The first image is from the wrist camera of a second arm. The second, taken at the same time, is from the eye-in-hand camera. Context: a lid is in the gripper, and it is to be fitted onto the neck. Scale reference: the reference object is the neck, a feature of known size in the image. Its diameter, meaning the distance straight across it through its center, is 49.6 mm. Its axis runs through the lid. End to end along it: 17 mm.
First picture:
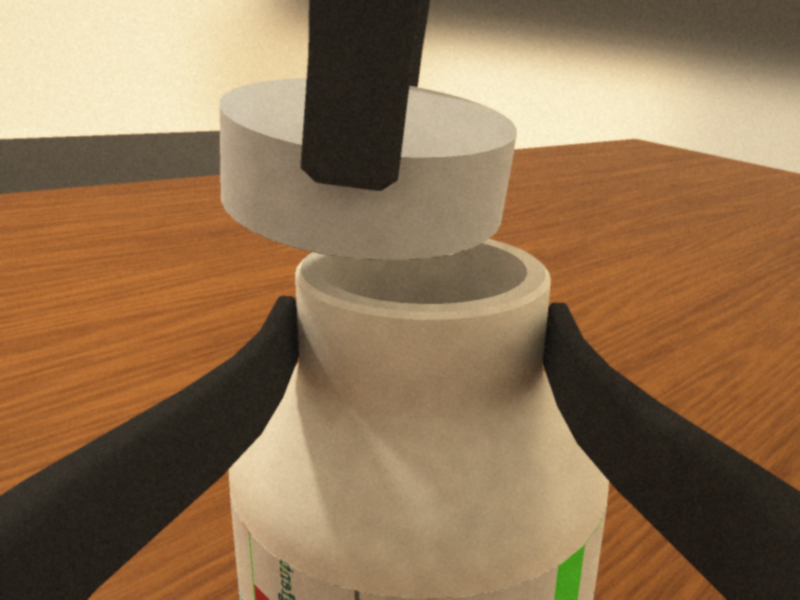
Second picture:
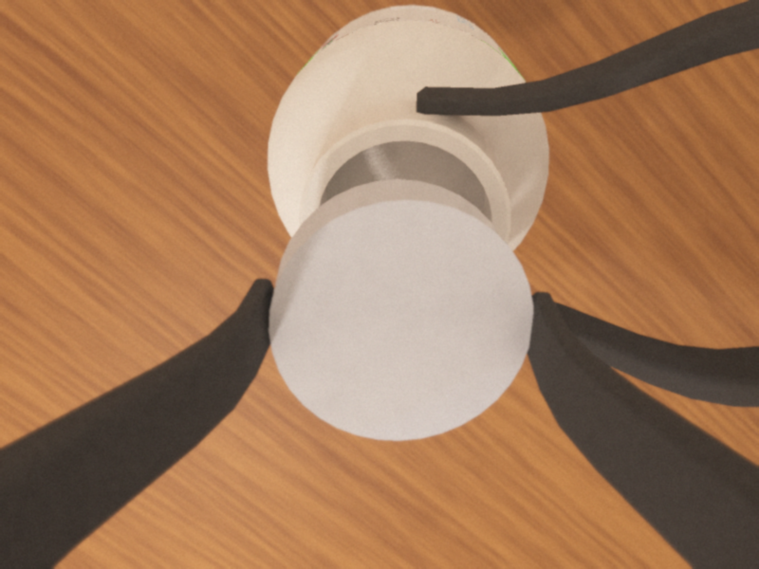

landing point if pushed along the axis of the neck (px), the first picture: (363, 261)
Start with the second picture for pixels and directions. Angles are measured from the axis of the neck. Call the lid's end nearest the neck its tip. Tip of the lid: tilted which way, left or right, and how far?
6° to the left
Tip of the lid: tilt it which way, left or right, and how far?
6° to the right
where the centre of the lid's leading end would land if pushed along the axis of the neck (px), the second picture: (396, 271)
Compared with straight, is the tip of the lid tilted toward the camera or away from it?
The tip is tilted 6° away from the camera.
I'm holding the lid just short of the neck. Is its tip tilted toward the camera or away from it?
Away from the camera.
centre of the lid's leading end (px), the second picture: (395, 295)
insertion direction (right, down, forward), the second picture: [0.05, -0.46, 0.89]
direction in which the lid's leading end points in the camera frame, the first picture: [-0.10, 0.88, 0.47]
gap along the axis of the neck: 12.3 mm
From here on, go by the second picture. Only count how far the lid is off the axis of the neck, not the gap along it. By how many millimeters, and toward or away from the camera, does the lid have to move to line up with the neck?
11.7 mm toward the camera.
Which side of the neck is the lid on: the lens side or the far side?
the far side
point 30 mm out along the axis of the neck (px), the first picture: (426, 108)
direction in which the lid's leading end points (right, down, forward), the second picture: [-0.06, -0.37, 0.93]
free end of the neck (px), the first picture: (422, 265)
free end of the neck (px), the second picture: (404, 226)
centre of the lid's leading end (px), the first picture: (363, 200)
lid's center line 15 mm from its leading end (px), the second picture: (401, 324)
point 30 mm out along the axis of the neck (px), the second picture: (401, 285)
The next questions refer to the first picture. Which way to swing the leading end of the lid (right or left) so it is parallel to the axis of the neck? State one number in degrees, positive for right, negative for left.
5
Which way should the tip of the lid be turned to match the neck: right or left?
Right
